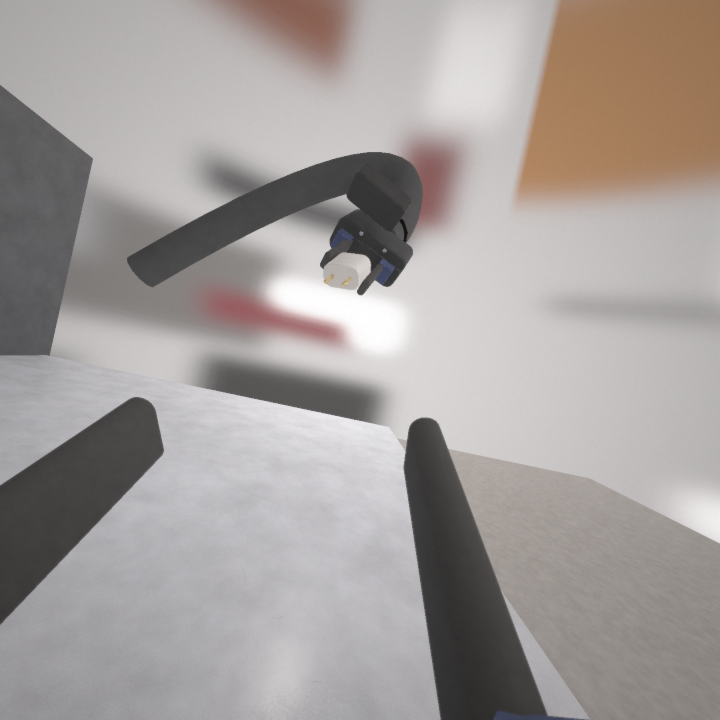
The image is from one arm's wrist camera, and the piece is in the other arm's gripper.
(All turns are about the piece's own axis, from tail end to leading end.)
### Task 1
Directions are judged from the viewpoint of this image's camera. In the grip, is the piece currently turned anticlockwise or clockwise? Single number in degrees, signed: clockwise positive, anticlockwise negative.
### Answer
-29

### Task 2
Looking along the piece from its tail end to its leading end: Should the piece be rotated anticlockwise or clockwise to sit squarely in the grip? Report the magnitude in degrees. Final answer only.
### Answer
29 degrees anticlockwise

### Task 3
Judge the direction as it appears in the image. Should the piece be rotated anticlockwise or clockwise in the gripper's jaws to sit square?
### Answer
clockwise
